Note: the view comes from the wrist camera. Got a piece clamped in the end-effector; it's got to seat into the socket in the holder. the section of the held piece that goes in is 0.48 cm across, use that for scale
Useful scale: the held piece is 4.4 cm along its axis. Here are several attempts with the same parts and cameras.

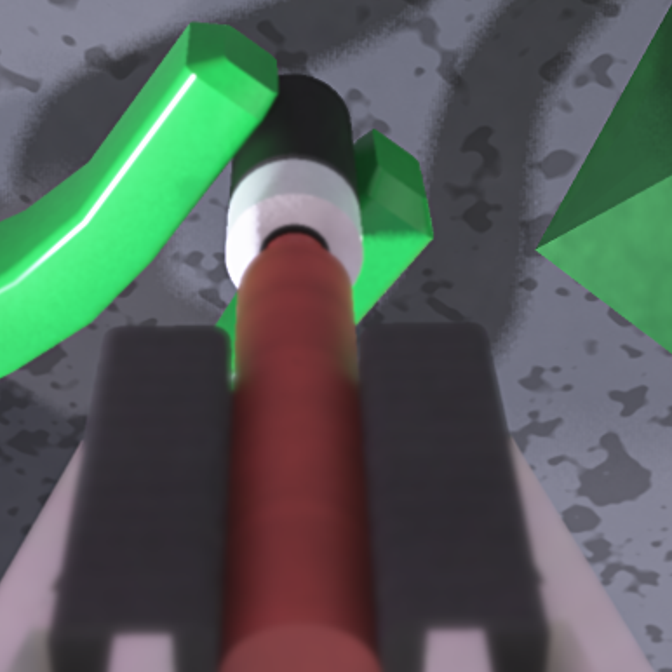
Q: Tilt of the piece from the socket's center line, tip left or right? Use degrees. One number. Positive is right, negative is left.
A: 0
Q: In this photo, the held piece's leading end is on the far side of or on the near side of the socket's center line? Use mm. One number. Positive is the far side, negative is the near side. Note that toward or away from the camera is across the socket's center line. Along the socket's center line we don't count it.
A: 0
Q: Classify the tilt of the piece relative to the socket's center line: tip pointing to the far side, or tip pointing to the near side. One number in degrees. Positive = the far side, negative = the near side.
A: 0
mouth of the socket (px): (294, 255)
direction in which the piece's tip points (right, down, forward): [-0.02, -0.57, 0.82]

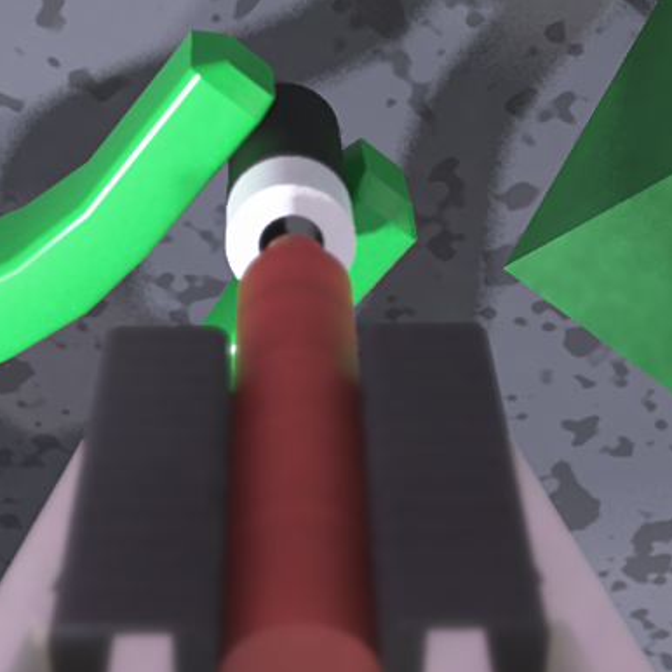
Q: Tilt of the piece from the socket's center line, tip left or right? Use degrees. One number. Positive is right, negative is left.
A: 1
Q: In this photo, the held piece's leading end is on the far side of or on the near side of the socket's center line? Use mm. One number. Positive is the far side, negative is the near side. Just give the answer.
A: -2
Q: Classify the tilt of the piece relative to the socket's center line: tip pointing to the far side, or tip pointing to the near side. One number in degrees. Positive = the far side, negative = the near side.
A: -2
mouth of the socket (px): (291, 245)
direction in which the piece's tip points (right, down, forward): [-0.02, -0.57, 0.82]

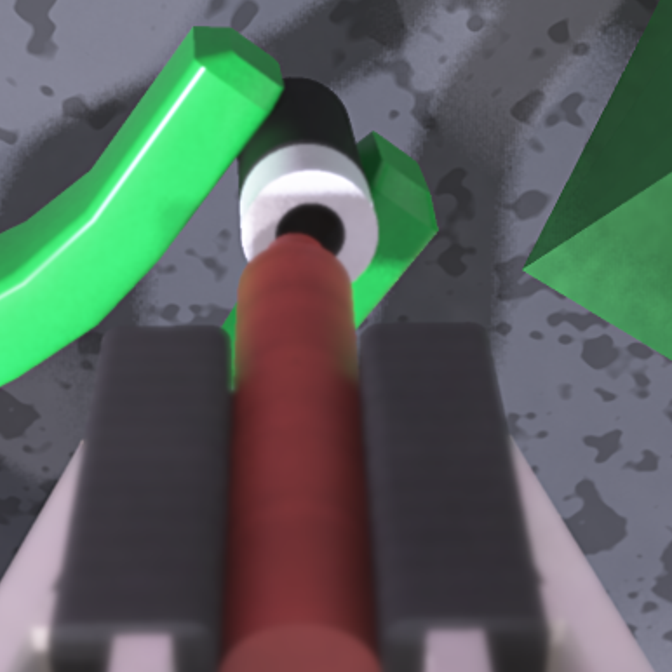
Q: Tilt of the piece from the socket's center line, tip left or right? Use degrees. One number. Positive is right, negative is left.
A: 3
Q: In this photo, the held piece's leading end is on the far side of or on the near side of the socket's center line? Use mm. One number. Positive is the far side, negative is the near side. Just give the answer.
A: 1
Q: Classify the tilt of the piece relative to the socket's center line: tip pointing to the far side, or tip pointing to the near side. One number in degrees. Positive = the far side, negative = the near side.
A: -4
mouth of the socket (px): (310, 235)
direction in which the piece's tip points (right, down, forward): [-0.02, -0.57, 0.82]

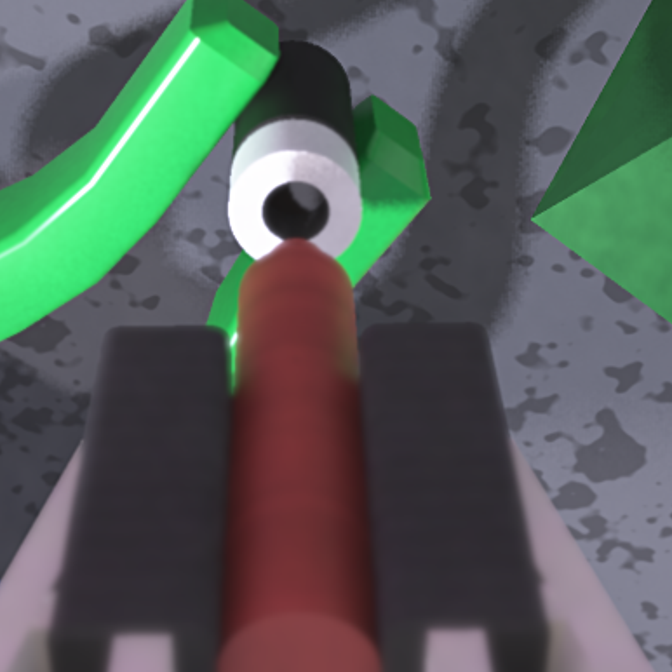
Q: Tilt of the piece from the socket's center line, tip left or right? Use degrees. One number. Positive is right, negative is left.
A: 0
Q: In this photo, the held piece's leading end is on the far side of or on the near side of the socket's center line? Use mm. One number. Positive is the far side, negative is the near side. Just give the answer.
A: 1
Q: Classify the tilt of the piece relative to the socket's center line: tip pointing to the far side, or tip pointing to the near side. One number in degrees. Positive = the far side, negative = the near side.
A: 1
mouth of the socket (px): (295, 212)
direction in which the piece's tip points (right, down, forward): [-0.02, -0.55, 0.84]
